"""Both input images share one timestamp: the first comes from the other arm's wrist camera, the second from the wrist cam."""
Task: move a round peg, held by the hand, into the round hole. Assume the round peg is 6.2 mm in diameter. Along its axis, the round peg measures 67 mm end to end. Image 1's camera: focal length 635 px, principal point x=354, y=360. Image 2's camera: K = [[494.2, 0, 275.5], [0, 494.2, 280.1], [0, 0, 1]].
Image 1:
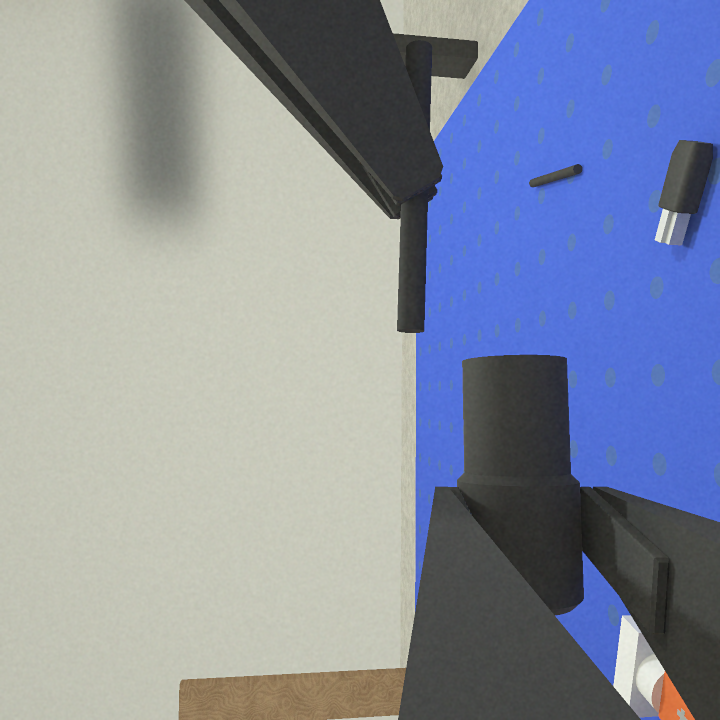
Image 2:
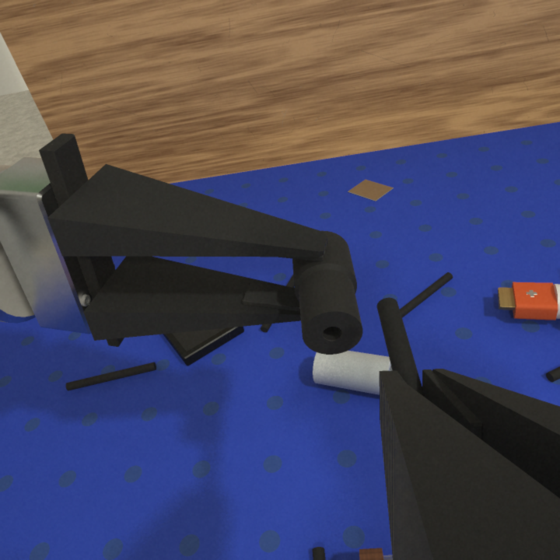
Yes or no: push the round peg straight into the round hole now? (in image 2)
No. Swing the round peg's back end 2.3 deg toward the viewer, pivoting on its tip. Shift the round peg 1.8 cm to the left and 1.6 cm away from the viewer. Then push it straight in.
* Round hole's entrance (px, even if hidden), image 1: x=513, y=360
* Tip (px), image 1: x=410, y=331
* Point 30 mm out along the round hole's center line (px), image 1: x=509, y=214
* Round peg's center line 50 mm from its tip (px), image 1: x=417, y=117
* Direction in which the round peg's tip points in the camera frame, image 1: [-0.04, 0.99, -0.10]
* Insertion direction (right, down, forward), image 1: [0.00, 0.99, -0.10]
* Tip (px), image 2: x=387, y=305
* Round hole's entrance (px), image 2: x=332, y=333
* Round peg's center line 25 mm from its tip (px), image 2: x=405, y=372
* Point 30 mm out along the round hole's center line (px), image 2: x=343, y=408
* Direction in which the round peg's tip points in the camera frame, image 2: [-0.02, -0.66, 0.75]
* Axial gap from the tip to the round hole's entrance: 0.8 cm
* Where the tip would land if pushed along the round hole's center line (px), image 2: x=382, y=287
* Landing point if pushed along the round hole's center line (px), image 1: x=411, y=367
